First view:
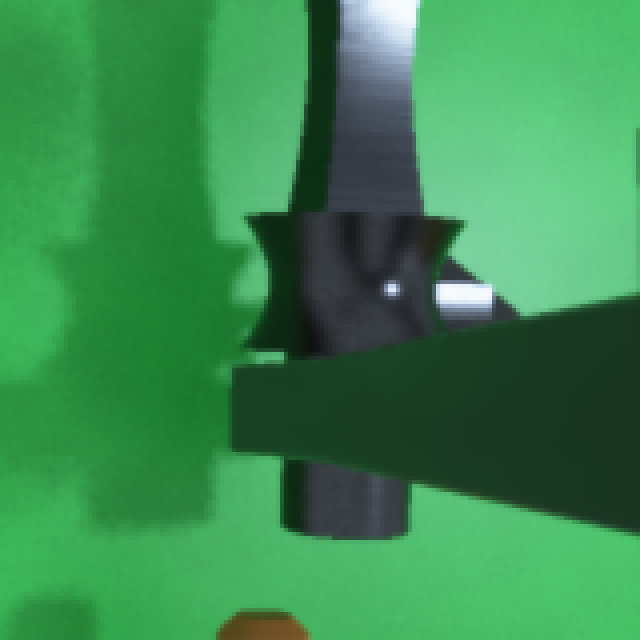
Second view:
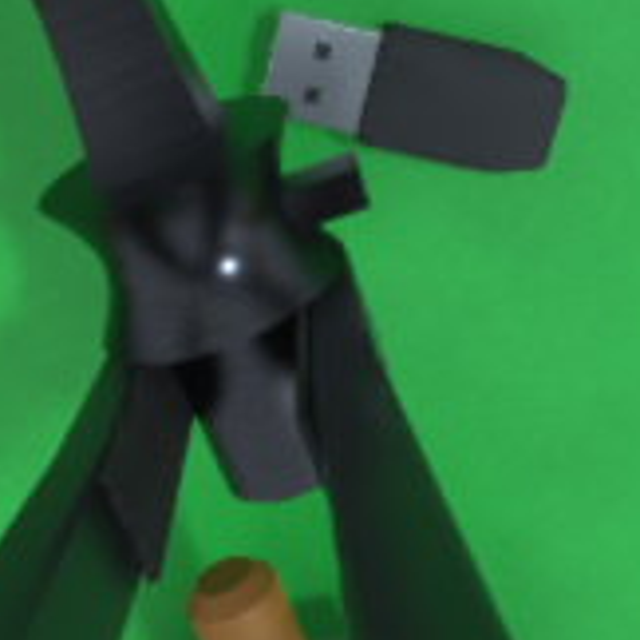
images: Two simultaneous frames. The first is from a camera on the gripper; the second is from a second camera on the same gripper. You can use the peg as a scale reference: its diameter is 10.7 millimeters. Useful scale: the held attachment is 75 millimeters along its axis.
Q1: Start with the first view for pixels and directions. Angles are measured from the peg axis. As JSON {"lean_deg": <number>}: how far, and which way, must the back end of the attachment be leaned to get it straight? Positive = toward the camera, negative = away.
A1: {"lean_deg": -2}
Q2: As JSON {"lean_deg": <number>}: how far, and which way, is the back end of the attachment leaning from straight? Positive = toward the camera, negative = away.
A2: {"lean_deg": 2}
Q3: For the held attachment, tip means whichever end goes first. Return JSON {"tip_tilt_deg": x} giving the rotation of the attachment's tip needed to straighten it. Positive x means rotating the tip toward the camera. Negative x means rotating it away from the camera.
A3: {"tip_tilt_deg": 2}
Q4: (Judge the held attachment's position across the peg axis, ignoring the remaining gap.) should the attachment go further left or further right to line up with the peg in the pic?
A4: further left
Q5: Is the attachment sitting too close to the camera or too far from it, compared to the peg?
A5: Too far
